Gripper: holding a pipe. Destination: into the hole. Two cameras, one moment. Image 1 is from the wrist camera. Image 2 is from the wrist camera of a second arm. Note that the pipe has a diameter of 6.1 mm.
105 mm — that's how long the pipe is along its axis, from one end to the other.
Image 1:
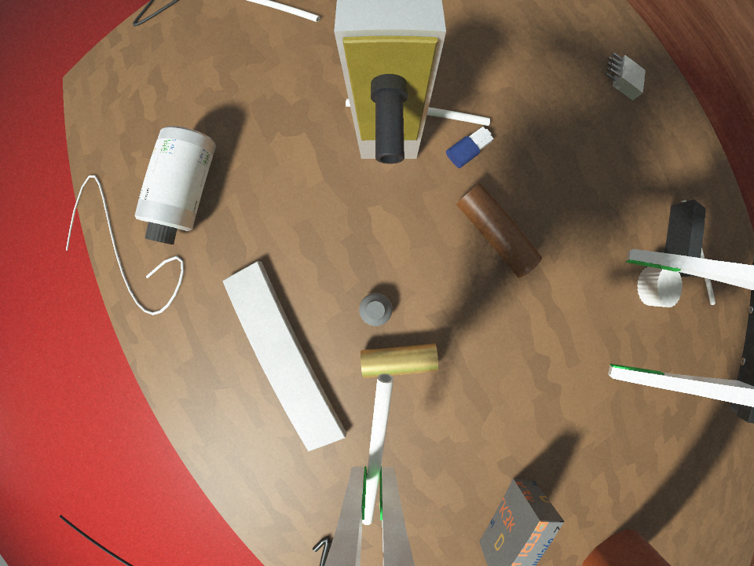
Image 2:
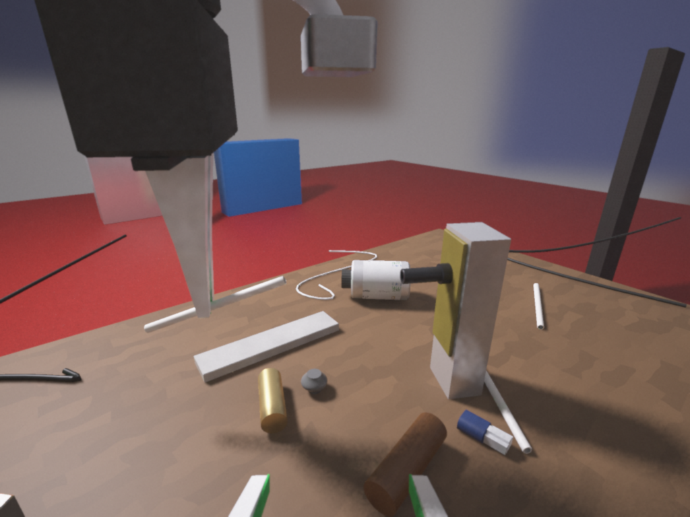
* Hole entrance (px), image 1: (389, 159)
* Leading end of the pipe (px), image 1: (385, 378)
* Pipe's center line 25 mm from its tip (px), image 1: (379, 425)
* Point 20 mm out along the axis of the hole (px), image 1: (390, 209)
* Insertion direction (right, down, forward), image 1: [0.00, -1.00, 0.00]
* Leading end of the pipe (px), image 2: (284, 280)
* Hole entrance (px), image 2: (402, 276)
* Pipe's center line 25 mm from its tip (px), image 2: (251, 292)
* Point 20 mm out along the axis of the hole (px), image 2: (374, 278)
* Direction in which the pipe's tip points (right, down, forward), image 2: [0.94, -0.33, -0.08]
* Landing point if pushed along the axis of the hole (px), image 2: (401, 272)
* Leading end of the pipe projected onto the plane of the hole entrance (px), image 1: (385, 157)

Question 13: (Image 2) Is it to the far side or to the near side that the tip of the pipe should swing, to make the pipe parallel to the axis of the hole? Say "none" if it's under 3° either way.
Far side

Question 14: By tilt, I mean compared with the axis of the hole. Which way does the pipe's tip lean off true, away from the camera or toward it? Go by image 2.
Toward

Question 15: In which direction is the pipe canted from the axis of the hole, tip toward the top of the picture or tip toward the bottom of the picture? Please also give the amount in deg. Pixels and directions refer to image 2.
15° up

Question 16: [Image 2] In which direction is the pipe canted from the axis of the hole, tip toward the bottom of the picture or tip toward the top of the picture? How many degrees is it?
15° up

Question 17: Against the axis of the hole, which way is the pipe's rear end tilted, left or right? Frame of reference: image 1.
Left

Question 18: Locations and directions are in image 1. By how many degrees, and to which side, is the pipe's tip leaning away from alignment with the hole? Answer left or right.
5 degrees, right
